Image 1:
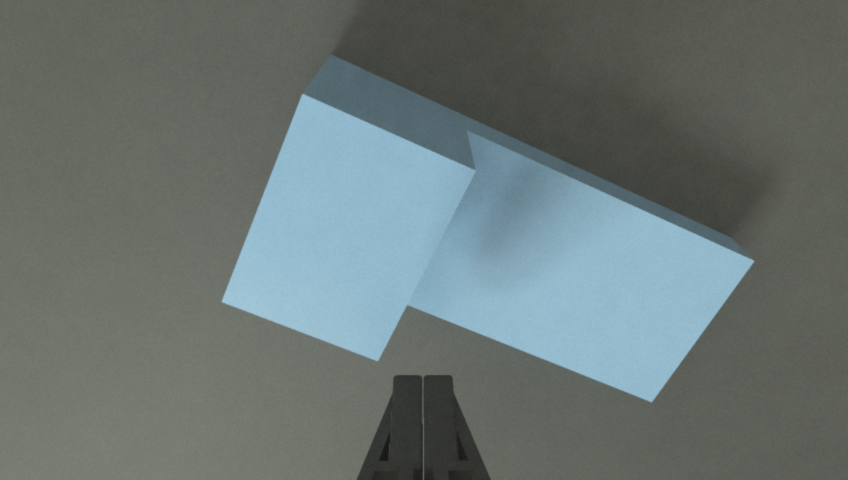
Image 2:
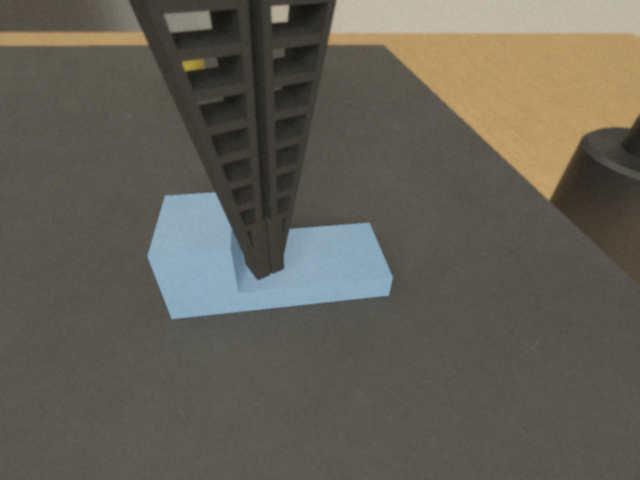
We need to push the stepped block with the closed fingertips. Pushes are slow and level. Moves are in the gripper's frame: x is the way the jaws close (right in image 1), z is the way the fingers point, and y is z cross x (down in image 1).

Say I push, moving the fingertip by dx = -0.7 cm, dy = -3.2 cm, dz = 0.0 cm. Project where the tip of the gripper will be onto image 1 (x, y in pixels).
[381, 246]

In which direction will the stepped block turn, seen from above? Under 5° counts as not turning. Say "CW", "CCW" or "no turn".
CW
